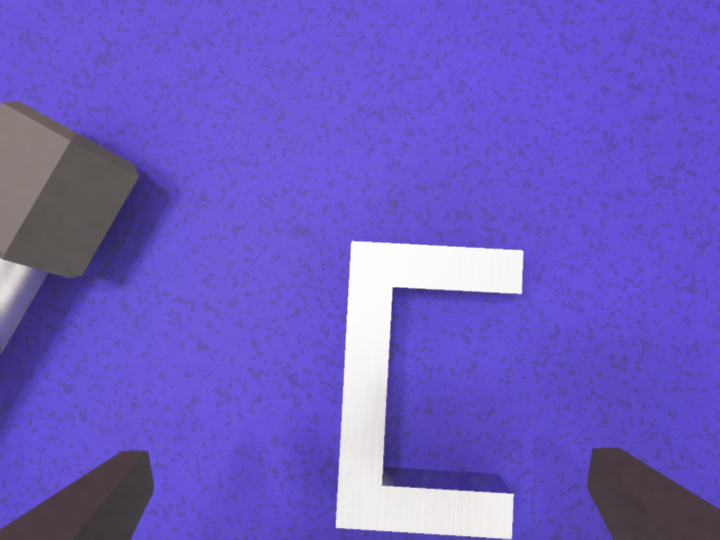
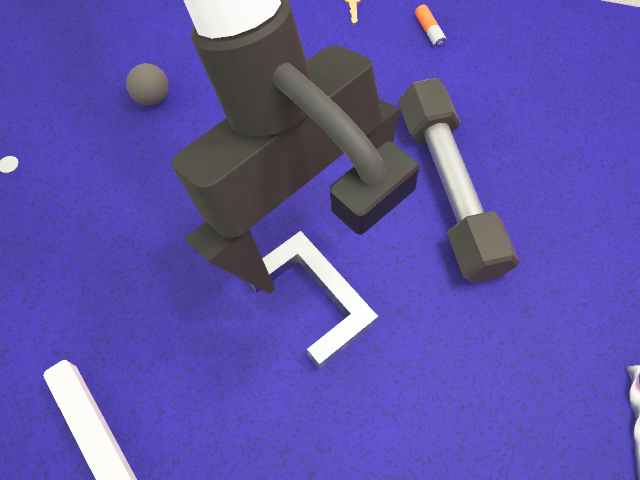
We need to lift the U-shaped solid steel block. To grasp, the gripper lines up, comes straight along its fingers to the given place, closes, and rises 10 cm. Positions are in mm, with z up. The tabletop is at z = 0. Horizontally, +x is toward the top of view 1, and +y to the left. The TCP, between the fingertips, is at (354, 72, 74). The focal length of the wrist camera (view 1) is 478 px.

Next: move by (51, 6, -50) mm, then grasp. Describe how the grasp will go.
The fingers miss it, and close on air.

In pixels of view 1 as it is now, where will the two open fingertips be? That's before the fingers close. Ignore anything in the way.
(202, 263) and (500, 260)

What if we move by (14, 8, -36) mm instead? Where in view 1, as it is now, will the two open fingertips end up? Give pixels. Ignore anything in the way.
(180, 379) and (508, 376)

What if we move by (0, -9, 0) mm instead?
(188, 470) and (627, 468)
